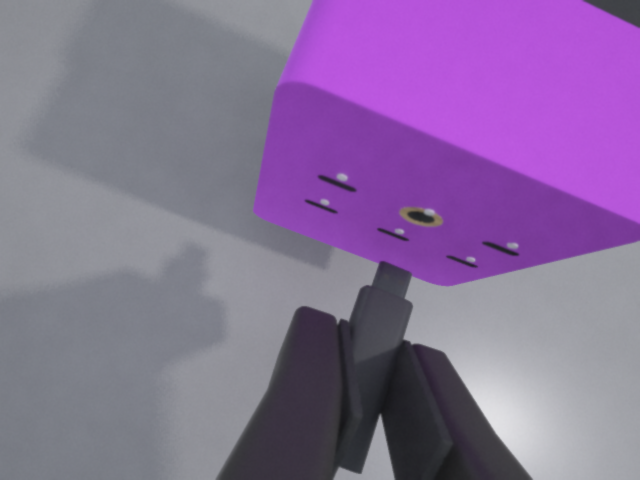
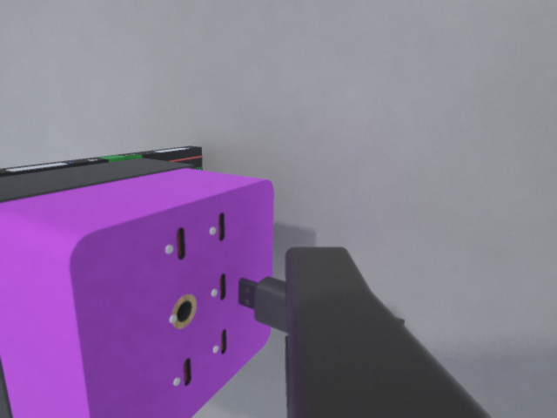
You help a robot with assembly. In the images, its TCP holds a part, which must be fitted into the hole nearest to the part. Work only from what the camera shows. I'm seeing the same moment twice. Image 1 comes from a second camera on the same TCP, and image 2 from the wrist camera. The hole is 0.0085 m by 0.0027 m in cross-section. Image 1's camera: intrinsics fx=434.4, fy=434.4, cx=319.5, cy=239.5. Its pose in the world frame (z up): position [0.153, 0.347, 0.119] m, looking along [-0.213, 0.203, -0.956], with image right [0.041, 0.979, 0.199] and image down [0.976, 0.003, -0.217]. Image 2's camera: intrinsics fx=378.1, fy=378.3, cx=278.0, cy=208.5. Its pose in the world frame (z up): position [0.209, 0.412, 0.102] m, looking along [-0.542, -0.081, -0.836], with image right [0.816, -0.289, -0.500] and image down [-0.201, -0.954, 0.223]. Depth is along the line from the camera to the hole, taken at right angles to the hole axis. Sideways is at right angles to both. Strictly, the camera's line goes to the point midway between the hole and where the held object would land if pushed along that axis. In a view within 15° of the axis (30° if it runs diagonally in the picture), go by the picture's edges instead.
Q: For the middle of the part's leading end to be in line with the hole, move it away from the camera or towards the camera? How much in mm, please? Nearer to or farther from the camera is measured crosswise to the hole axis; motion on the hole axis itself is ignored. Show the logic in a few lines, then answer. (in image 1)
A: Image 1: tip at (396, 267), hole at (393, 234)
Image 2: tip at (240, 290), hole at (222, 286)
Let g be the gap along the axis, d the offset away from image 1's camera, and s the offset to the right in image 1
s ≈ 2.9 mm
In image 1 it looks 7.1 mm out along the axis: 0.94 g + 0.33 d = 7.1
In image 2 it looks -0.5 mm across the axis (down is positive): -0.77 d - 0.64 s = -0.5
Solving: g = 8.2 mm, d = -1.8 mm
Final answer: 1.8 mm away
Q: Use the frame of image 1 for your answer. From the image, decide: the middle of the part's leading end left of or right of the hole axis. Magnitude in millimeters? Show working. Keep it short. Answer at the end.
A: Tip at (396, 267), hole at (393, 234)
Gap along the axis ≈ 8.2 mm
Pushed straight in, it lands at (405, 235)
Its miss has a component of 12.1 px right
Scale that way ≈ 4.21 px/mm
Offset = 12.1 / 4.21 = 2.9 mm
Final answer: 2.9 mm right
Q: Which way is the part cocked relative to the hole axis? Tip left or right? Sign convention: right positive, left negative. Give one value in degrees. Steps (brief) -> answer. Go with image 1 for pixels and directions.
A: Tip at (396, 267)
20 mm back along its center line: (369, 350)
If it were straight, that would be at (372, 351)
The difference has a component of 3.4 px left
At about 4.6 px/mm, that's 3.4 / 4.6 = 0.7 mm
Its rear end leans asin(0.7 / 20) = 2° that way, so its tip points right
Final answer: 2
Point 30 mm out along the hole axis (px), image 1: (357, 355)
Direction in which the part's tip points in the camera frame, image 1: [0.35, -0.90, 0.27]
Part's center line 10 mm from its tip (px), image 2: (270, 301)
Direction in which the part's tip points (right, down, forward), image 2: [-0.86, -0.19, 0.46]
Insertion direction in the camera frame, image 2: [-0.87, -0.16, 0.48]
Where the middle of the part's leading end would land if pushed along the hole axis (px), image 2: (217, 283)
